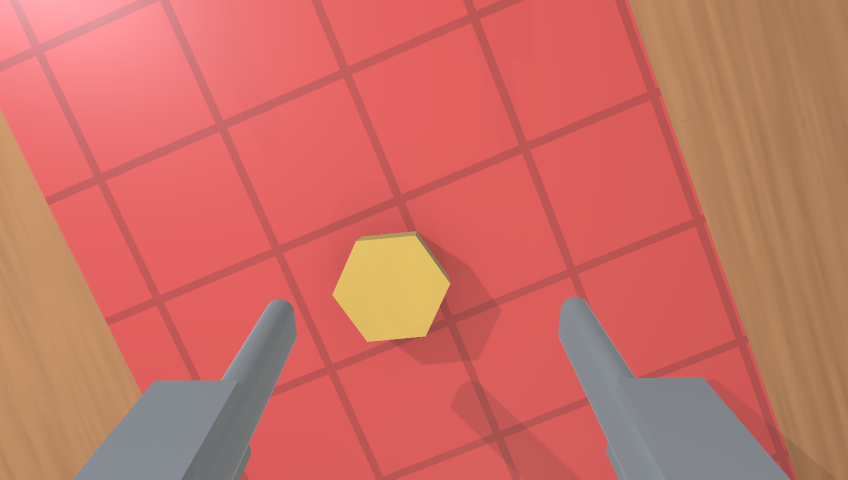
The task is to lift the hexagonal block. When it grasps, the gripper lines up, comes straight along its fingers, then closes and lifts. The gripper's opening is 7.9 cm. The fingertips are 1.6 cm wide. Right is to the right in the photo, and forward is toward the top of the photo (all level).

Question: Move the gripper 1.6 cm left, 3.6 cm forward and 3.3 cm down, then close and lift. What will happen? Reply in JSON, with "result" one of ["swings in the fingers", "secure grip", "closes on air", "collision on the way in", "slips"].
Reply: {"result": "closes on air"}
